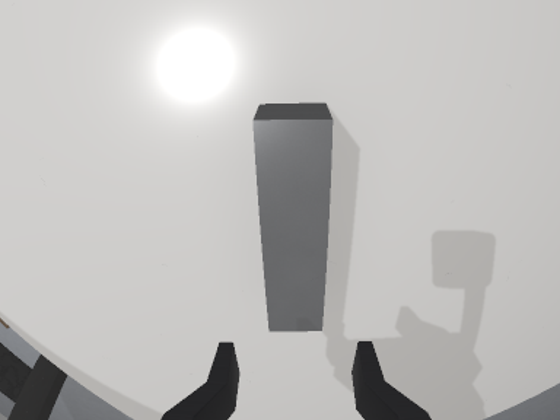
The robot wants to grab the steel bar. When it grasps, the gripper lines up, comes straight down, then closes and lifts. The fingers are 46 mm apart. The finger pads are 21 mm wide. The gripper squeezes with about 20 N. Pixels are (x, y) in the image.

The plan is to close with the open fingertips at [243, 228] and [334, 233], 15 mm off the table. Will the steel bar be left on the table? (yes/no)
no
